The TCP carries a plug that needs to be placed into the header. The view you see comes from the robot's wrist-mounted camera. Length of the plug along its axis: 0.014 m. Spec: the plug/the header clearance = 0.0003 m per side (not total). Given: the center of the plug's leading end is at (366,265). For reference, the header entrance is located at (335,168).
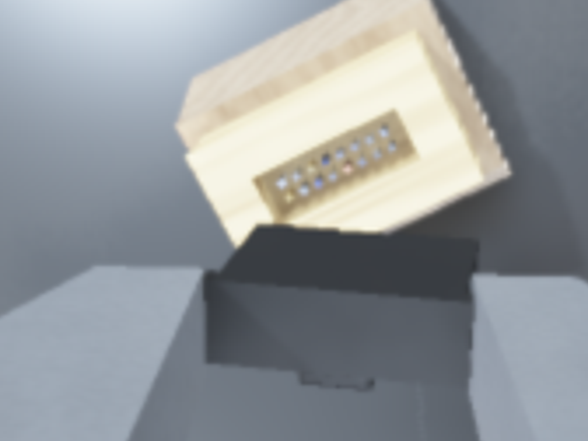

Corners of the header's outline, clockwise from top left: (250,178), (395,106), (421,159), (277,229)
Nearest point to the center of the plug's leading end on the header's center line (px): (306,288)
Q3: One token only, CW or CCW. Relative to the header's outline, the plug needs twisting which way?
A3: CCW
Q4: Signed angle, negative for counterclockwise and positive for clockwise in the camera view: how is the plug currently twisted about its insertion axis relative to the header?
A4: 28.5°
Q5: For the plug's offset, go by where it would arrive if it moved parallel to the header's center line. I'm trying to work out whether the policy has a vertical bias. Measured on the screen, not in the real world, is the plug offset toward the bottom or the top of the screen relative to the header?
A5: Top
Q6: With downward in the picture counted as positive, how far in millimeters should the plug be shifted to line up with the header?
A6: +2 mm
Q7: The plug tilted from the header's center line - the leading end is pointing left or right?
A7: Right
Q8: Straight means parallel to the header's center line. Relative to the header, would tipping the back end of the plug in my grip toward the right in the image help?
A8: Yes
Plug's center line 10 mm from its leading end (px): (344,311)
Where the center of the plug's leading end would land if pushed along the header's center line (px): (378,151)
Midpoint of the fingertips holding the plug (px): (337,321)
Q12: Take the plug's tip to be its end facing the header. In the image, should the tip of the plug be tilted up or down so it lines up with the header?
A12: down
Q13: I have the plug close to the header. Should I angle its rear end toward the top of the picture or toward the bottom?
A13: Top
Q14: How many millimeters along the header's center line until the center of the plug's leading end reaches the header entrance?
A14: Hard to tell from nearly end-on: roughly 41 to 58 mm. A side view would help.
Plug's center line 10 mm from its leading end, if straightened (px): (362,303)
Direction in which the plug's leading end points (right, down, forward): [0.15, -0.38, 0.91]
